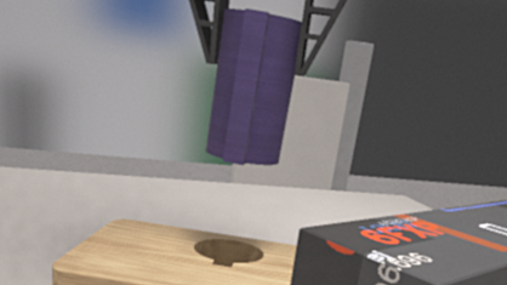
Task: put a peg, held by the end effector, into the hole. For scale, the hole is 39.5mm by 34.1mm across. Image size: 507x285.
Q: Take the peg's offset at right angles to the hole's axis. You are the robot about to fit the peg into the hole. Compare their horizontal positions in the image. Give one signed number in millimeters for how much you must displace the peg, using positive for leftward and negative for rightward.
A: +1 mm

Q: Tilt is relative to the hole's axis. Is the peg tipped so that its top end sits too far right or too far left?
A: right
